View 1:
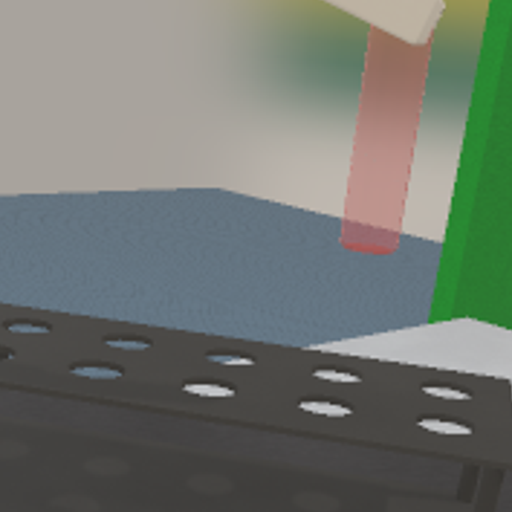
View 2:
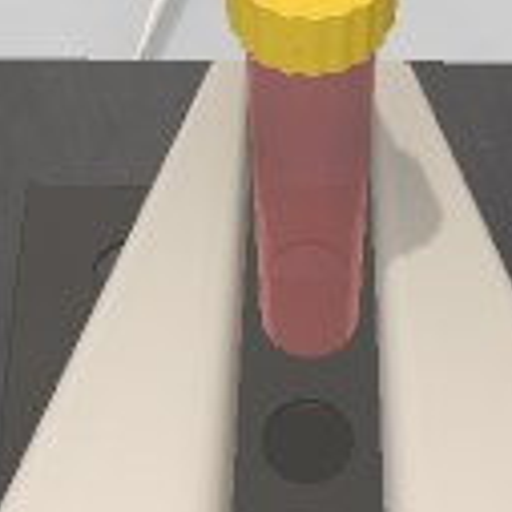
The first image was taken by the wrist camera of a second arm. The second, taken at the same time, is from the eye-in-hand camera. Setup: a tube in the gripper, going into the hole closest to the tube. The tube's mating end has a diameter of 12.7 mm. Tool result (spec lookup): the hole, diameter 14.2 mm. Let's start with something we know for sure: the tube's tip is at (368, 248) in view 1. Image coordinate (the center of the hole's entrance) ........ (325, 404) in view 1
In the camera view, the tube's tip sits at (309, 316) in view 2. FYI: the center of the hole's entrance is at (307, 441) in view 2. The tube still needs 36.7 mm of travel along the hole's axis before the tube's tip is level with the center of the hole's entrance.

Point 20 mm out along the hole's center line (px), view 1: (338, 320)
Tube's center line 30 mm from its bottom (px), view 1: (390, 101)
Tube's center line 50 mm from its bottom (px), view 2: (310, 112)
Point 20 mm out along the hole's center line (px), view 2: (308, 391)
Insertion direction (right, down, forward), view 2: [0.01, 0.57, 0.82]
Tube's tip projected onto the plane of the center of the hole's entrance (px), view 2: (308, 417)
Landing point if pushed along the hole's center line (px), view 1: (342, 407)
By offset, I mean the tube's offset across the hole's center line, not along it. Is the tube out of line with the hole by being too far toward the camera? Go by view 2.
No
